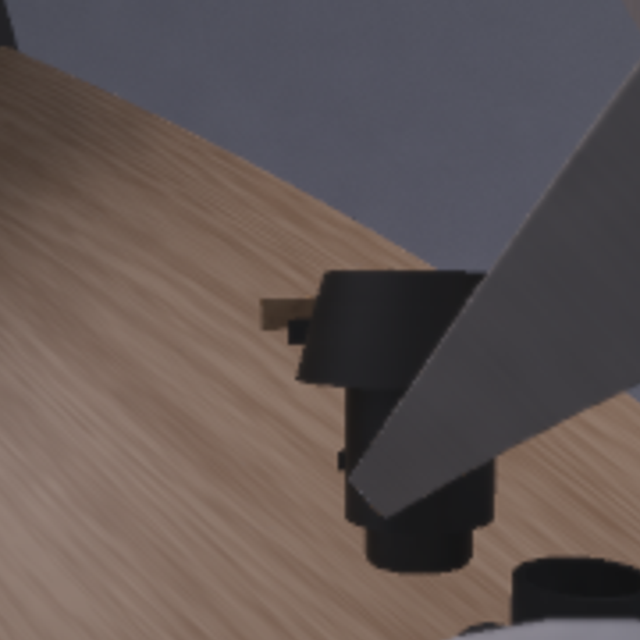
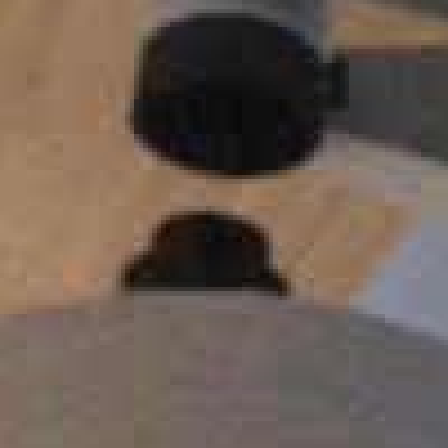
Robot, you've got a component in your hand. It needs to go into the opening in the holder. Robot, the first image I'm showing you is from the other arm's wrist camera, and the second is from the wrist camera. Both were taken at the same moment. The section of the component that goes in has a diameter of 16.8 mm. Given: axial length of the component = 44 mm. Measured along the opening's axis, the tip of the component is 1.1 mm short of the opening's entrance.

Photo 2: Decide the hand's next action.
Move the component 26.1 mm toward the viewer. Then guide it straight in.
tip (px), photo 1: (418, 559)
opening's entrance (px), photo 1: (585, 577)
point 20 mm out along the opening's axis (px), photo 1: (595, 450)
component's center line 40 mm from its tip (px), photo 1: (425, 301)
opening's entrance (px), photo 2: (226, 128)
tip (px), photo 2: (211, 239)
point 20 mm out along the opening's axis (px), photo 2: (209, 282)
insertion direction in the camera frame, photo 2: [0.14, -0.92, 0.36]
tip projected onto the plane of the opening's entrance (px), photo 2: (212, 232)
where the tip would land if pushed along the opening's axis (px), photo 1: (418, 565)
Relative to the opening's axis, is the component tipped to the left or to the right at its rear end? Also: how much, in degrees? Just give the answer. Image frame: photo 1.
0 deg
